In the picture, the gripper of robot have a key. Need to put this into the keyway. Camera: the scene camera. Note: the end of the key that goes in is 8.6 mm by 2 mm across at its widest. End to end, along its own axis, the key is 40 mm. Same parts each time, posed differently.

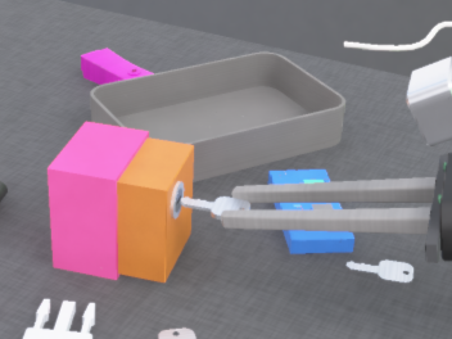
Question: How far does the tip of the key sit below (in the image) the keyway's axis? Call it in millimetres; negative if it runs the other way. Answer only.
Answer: 0
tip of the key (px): (181, 200)
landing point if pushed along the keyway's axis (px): (178, 200)
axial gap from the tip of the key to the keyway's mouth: 2 mm

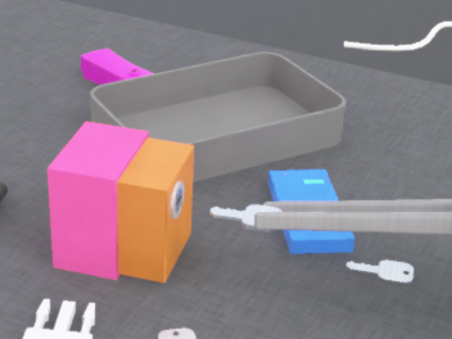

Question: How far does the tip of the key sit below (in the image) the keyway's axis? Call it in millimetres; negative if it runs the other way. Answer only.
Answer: 3
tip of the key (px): (210, 210)
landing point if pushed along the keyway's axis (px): (174, 204)
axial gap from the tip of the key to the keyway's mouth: 21 mm

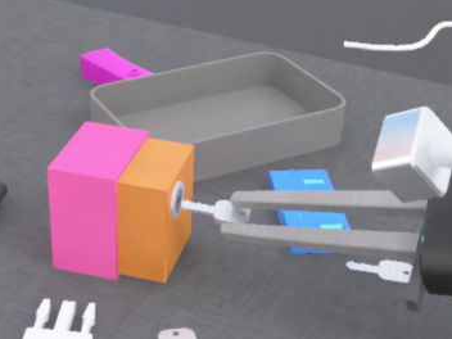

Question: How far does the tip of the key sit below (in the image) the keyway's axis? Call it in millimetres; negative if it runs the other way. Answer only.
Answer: 2
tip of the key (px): (181, 204)
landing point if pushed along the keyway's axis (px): (177, 203)
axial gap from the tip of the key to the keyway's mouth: 2 mm
